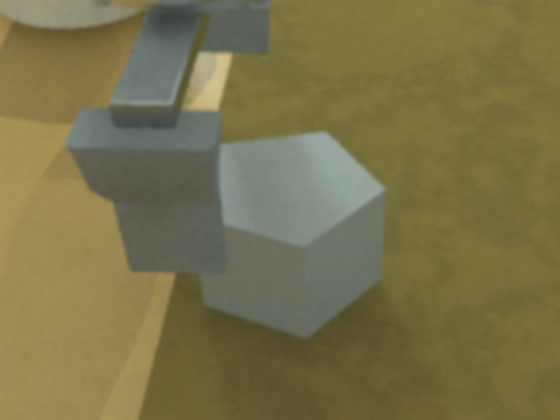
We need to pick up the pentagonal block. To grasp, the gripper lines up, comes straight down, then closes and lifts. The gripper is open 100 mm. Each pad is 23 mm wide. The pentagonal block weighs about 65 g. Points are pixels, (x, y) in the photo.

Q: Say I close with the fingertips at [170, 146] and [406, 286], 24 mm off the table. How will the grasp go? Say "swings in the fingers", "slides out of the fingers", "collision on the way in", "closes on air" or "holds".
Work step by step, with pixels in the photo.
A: Way in: clear.
The fingers overlap it by 12 mm from their tips.
Width at the pads: 52 mm
Once gripped, the pads press on it head-on.
Weight: about 65 g
Center of mass: [286, 230], 2 mm horizontally from the middle of where it's gripped
The pads can hold that.
Answer: holds
